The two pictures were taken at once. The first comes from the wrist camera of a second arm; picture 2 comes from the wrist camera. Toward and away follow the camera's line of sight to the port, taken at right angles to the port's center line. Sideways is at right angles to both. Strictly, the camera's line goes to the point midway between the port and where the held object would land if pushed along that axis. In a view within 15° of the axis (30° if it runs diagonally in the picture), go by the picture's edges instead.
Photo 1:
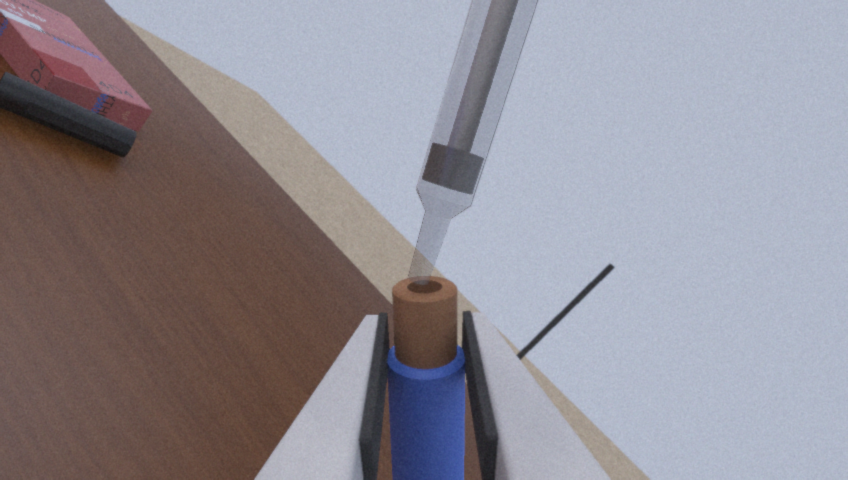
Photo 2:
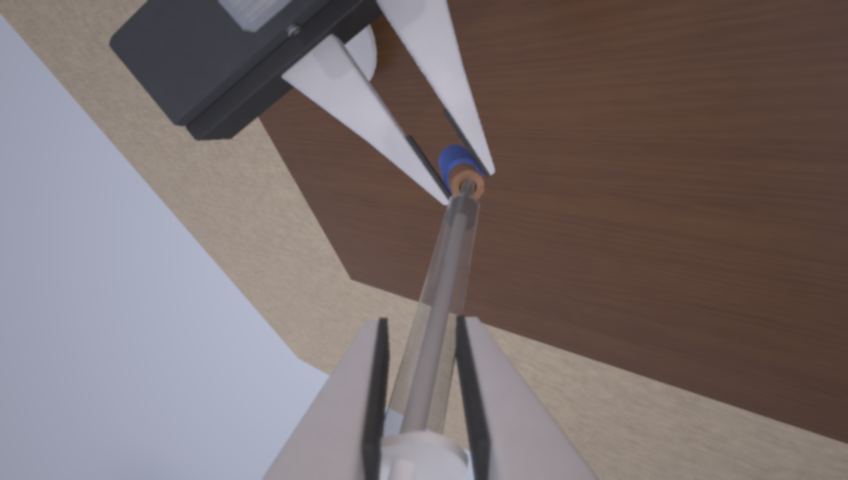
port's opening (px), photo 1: [424, 286]
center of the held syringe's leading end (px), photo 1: [417, 280]
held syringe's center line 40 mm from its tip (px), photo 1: [493, 37]
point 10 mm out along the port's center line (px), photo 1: [423, 231]
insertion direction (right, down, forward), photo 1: [0.02, 0.96, 0.26]
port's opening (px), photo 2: [467, 187]
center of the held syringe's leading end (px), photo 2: [469, 183]
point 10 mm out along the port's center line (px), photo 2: [471, 195]
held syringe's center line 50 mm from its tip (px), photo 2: [446, 281]
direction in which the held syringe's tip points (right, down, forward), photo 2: [0.19, -0.57, 0.80]
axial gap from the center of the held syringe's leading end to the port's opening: 1.8 mm
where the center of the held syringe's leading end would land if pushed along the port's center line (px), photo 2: [468, 181]
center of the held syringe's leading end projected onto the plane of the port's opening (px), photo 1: [418, 290]
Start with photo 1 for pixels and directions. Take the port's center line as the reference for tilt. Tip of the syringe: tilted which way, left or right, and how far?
18° to the left
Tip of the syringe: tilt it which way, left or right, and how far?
18° to the right
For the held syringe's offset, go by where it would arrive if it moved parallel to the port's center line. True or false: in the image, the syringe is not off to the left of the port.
False
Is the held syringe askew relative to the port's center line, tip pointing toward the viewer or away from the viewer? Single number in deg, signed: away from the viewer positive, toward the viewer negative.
-3
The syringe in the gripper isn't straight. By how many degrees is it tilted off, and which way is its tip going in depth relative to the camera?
3°, tip toward the camera
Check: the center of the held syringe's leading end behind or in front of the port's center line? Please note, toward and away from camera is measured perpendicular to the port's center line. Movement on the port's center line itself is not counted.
in front
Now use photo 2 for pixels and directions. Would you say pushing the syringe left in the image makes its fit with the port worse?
No
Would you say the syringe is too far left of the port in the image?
No
